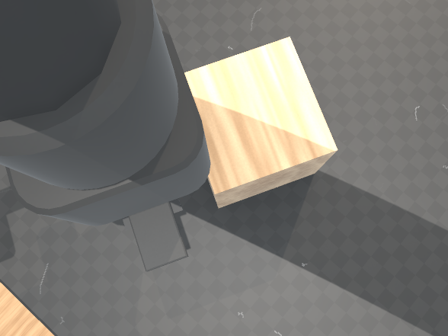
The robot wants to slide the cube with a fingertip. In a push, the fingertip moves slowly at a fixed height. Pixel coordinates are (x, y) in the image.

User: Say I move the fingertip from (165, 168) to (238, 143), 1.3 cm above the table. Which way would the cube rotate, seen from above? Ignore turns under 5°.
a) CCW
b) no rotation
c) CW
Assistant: b
